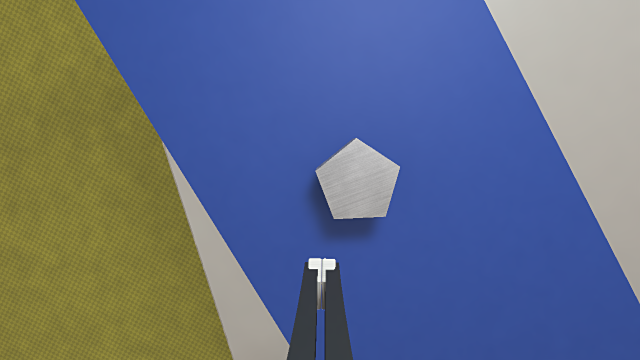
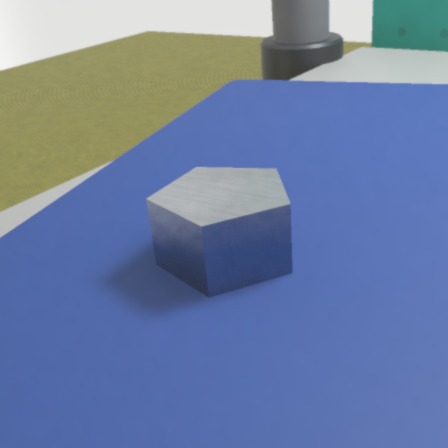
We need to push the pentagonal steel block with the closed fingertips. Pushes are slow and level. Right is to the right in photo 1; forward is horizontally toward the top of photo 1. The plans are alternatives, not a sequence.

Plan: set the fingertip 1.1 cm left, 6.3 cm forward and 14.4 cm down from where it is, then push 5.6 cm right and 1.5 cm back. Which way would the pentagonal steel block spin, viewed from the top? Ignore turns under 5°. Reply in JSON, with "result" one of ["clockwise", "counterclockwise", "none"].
{"result": "clockwise"}

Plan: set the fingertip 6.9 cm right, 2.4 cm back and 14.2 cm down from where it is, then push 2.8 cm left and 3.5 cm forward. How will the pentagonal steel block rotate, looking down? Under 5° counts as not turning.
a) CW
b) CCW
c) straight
c

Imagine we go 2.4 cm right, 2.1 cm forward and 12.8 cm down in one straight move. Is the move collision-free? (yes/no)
no
